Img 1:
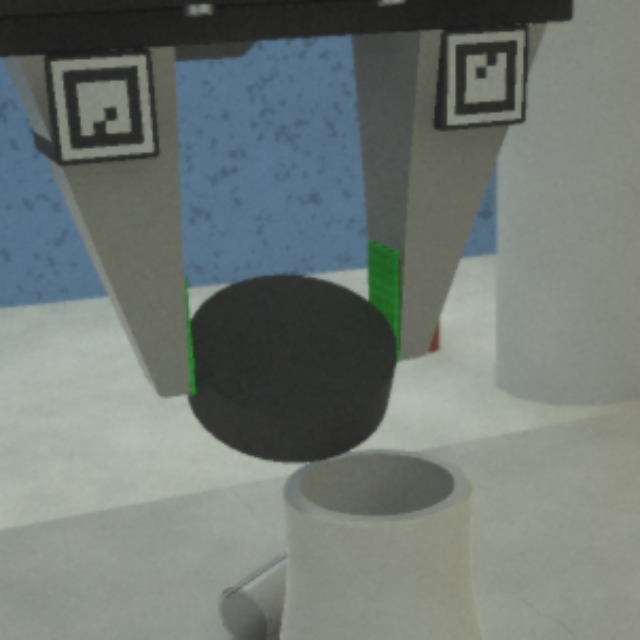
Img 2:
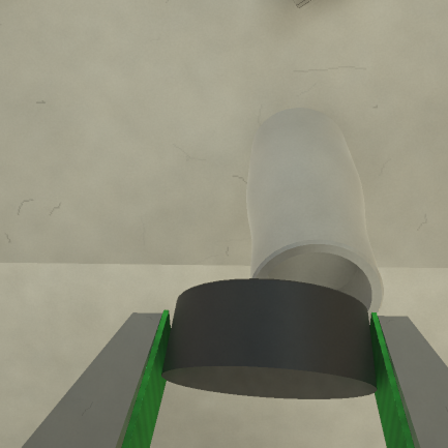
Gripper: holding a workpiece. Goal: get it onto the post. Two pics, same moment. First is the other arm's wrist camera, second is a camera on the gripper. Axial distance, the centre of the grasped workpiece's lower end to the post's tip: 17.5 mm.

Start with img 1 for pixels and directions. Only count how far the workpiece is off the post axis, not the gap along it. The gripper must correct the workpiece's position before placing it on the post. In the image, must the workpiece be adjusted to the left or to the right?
To the right

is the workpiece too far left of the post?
yes

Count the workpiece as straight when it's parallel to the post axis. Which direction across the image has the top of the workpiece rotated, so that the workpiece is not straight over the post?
Right

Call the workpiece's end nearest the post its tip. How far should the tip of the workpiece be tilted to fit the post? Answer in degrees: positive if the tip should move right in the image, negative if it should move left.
+8°

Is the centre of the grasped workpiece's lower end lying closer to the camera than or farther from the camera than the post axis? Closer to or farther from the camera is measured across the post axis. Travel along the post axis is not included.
farther

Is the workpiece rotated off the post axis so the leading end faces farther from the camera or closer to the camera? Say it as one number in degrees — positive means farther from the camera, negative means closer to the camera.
27

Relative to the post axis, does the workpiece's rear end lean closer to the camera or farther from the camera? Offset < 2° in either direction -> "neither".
closer
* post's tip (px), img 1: [376, 482]
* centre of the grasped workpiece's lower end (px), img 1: [287, 387]
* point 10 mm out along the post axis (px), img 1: [375, 436]
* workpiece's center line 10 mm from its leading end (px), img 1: [291, 351]
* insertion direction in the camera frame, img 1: [0.07, 0.94, 0.34]
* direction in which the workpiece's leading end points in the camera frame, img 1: [-0.04, 0.68, 0.73]
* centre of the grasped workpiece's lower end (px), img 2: [271, 310]
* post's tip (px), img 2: [316, 298]
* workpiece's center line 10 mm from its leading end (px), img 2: [269, 367]
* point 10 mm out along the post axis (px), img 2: [320, 332]
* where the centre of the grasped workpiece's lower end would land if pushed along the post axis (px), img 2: [272, 250]
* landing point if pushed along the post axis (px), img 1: [292, 466]
